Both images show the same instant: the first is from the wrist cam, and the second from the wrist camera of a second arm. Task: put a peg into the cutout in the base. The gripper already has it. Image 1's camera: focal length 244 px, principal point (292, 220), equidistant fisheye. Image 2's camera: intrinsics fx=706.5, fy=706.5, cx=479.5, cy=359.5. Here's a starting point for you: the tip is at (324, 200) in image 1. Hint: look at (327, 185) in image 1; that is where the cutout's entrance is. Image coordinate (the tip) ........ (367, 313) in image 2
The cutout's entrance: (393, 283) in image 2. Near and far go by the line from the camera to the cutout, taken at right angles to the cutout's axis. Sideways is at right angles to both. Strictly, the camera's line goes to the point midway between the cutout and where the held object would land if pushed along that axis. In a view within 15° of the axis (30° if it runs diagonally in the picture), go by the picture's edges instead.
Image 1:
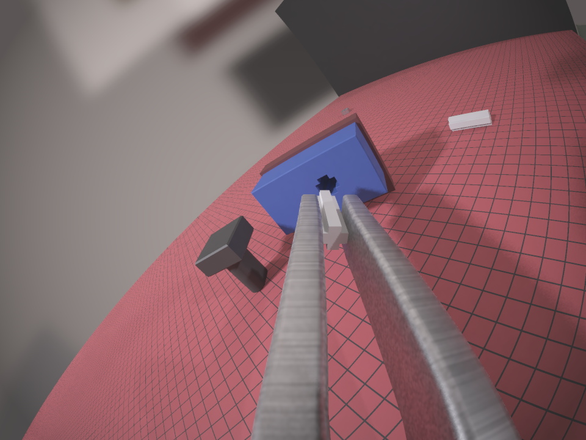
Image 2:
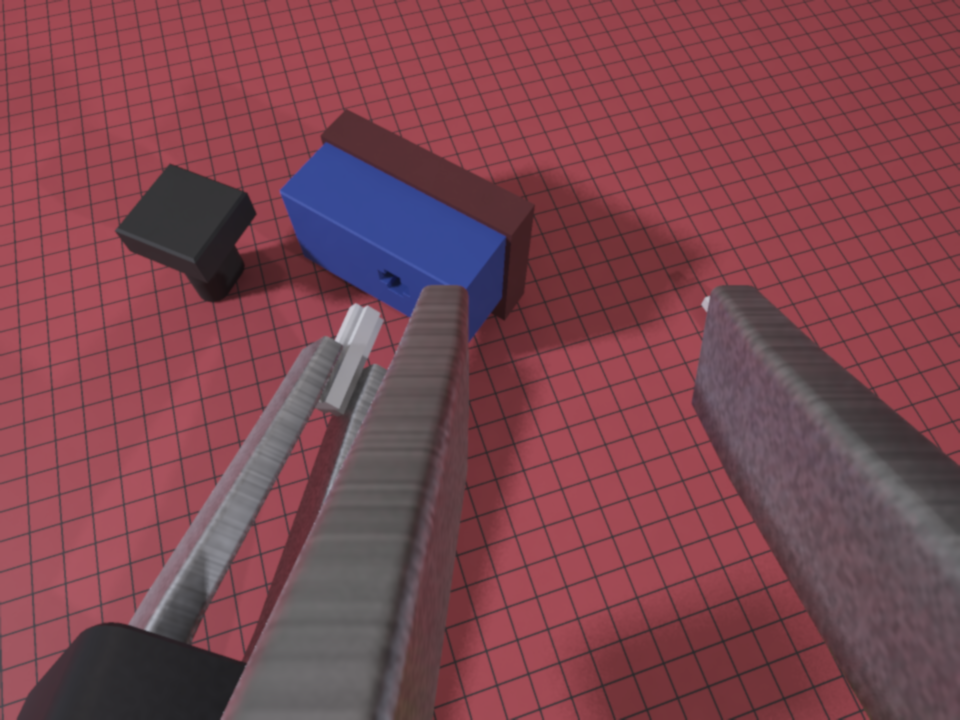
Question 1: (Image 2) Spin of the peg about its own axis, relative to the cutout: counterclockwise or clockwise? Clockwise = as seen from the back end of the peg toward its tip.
Clockwise

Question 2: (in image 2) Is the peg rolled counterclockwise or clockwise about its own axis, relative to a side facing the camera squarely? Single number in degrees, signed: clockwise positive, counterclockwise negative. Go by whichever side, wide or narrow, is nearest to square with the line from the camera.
+16

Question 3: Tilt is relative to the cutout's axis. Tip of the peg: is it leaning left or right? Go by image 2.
Left.
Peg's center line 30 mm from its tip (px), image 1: (331, 229)
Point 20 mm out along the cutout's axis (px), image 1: (323, 204)
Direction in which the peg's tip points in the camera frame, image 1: [0.00, -0.49, 0.87]
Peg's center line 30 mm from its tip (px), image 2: (333, 389)
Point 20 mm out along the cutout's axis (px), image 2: (359, 325)
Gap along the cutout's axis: 15.0 mm
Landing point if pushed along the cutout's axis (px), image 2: (392, 282)
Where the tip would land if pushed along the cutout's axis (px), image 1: (326, 186)
